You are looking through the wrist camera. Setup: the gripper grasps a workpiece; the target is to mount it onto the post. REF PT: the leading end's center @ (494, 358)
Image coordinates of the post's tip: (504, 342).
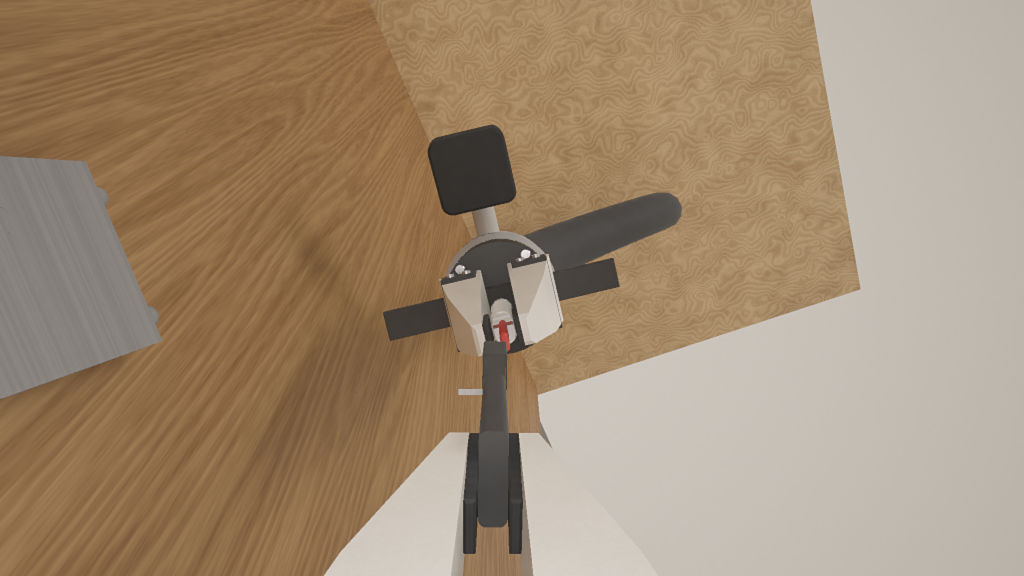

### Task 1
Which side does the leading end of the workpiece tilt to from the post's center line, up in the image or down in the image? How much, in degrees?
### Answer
0 degrees

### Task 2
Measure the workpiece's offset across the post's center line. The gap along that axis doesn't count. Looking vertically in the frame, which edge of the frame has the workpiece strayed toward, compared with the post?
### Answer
The bottom edge

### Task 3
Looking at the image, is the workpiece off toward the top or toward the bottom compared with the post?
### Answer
It's off toward the bottom of the image.

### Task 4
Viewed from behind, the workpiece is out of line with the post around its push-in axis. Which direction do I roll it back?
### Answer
Counterclockwise

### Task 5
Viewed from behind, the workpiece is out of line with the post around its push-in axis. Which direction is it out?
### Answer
Clockwise

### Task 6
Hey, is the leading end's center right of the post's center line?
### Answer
no

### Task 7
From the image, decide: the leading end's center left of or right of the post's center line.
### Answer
left

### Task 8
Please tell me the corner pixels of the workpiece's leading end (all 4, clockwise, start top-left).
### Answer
(483, 340), (506, 341), (505, 375), (483, 374)

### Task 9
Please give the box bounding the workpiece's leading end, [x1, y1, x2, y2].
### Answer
[483, 340, 506, 375]

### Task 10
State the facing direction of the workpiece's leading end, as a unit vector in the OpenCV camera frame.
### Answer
[-0.02, -0.11, 0.99]

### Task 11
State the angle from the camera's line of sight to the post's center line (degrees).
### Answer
11 degrees

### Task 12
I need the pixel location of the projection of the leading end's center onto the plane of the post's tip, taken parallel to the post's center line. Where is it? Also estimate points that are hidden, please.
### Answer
(494, 355)
